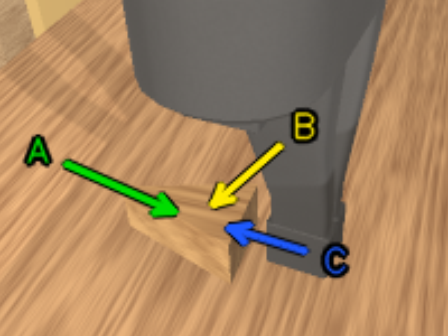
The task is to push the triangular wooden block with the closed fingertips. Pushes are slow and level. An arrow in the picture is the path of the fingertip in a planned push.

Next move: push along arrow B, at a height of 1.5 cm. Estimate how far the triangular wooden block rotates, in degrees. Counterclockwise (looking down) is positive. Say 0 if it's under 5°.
-24
